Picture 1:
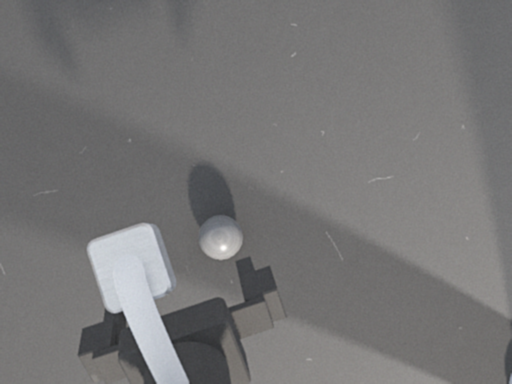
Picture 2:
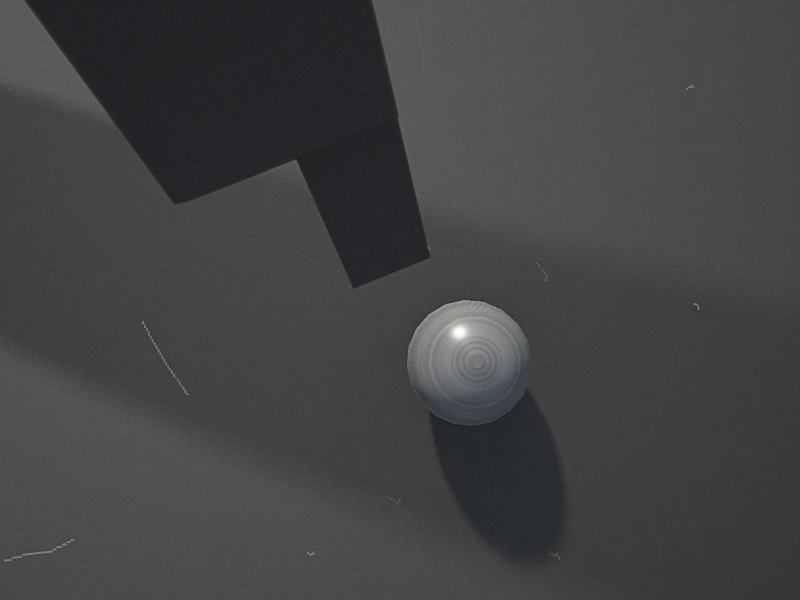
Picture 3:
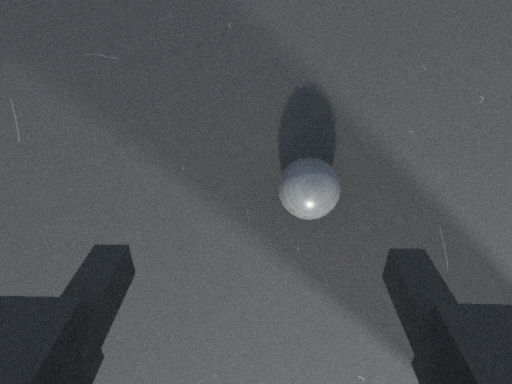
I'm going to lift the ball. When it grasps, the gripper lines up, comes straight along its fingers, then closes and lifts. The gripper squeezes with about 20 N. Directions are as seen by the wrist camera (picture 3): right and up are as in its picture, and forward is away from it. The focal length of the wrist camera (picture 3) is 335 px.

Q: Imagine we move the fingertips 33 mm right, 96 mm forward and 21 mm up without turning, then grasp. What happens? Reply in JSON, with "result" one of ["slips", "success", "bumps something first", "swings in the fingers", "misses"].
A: {"result": "success"}

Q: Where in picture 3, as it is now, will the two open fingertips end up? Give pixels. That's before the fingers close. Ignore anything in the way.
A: (242, 193) and (378, 195)

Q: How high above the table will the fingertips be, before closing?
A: 23 mm

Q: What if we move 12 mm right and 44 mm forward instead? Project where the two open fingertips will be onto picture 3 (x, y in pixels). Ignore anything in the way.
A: (193, 239) and (375, 242)

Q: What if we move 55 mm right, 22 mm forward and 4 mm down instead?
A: (289, 257) and (502, 260)

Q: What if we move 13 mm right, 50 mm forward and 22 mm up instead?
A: (198, 191) and (371, 193)

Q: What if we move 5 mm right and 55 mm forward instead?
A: (184, 236) and (353, 238)

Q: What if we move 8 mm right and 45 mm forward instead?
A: (186, 239) and (366, 241)

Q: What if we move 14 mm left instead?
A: (91, 259) and (343, 262)
